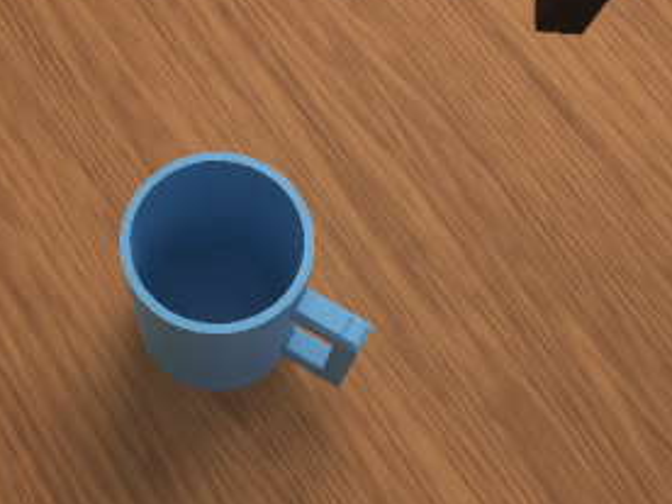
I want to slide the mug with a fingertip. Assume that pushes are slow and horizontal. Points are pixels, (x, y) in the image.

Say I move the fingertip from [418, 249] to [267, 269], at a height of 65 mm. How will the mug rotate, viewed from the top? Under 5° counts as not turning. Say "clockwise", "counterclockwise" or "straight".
straight

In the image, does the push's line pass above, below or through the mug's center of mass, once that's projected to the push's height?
Through it

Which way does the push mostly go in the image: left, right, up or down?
left
